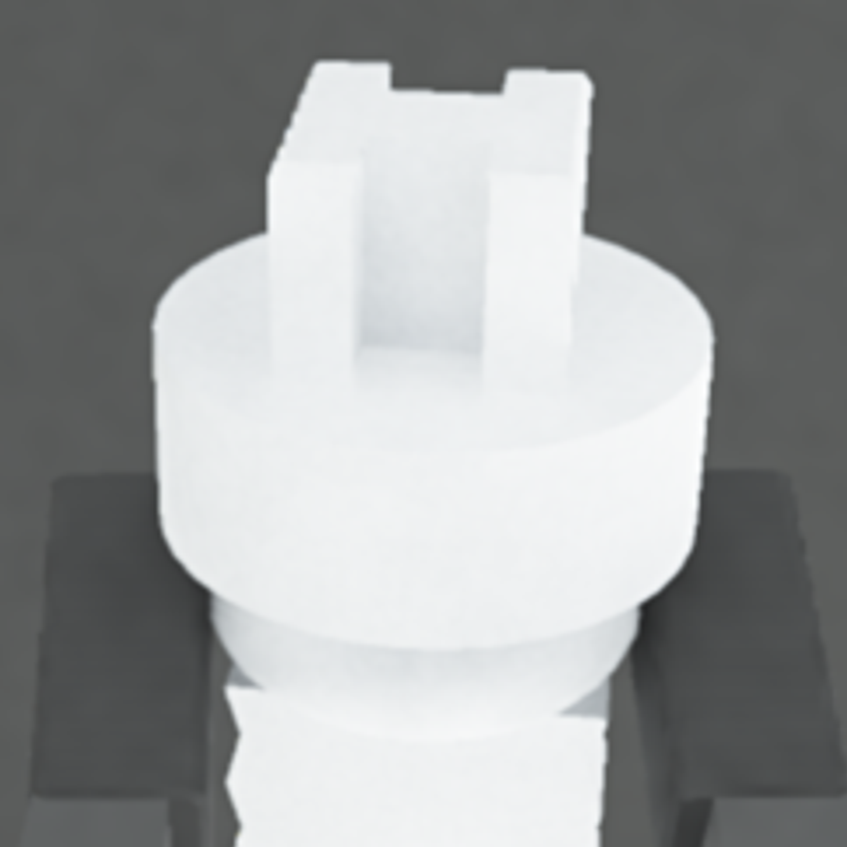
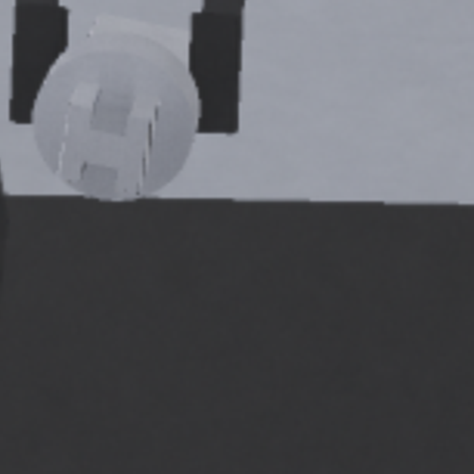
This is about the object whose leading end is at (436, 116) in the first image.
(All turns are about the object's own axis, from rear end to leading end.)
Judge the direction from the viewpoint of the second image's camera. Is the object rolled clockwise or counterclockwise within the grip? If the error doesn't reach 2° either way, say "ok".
clockwise

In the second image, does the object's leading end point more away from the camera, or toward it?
toward

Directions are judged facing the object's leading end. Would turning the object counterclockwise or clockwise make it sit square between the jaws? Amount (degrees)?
counterclockwise, 9°
